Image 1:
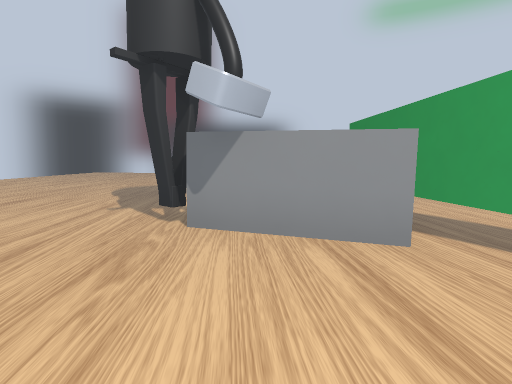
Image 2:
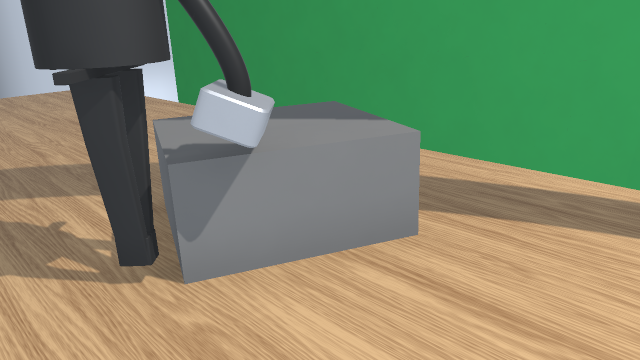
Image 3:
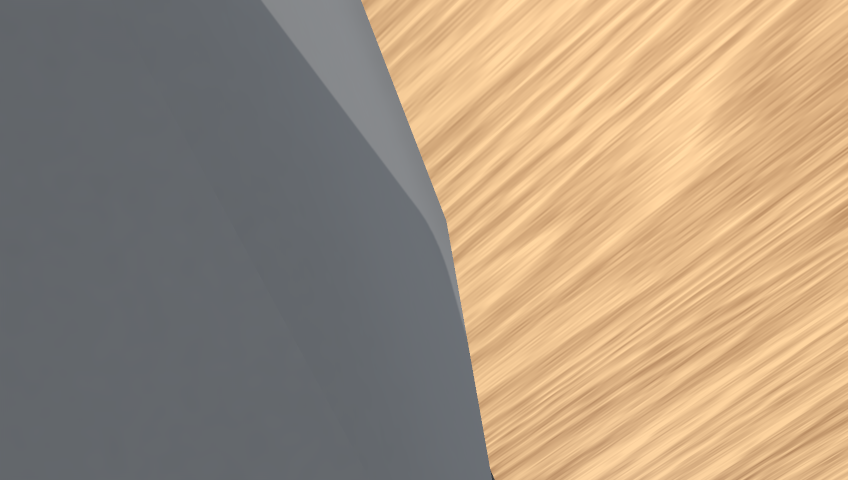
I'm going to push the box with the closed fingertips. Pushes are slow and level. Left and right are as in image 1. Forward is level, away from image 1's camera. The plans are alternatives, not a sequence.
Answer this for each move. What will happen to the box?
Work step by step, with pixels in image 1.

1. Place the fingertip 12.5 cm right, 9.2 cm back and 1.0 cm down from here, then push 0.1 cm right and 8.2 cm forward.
Center of mass: (303, 179)
Path: (328, 245) to (307, 220)
The line of the push goes through the center of mass.
That leaves almost no lever to turn it.
Answer: It slides along with almost no turn.

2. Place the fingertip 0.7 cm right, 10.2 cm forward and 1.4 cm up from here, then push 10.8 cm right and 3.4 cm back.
Center of mass: (303, 179)
Path: (200, 183) to (287, 187)
Looking along the push, its line passes 3.6 cm left of the center of mass.
Pushing on the left turns it clockwise.
Answer: It slides, and turns clockwise by about 20° (seen from above).

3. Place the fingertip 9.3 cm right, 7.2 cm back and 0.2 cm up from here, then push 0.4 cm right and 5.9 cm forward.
Center of mass: (303, 179)
Path: (276, 219) to (276, 207)
Looking along the push, its line passes 2.7 cm left of the center of mass.
Pushing on the left turns it clockwise.
Answer: It slides, and turns clockwise by about 10° (seen from above).

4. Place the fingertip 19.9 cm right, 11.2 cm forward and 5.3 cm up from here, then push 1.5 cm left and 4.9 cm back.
Center of mass: (303, 179)
Path: (349, 155) to (349, 154)
Looking along the push, its line passes 4.4 cm left of the center of mass.
Pushing on the left turns it clockwise.
Answer: It slides, and turns clockwise by about 10° (seen from above).

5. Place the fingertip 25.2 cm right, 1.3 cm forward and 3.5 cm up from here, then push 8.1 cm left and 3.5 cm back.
Center of mass: (303, 179)
Path: (434, 172) to (364, 172)
Looking along the push, its line passes 6.2 cm left of the center of mass.
Pushing on the left turns it clockwise.
Answer: It slides, and turns clockwise by about 20° (seen from above).
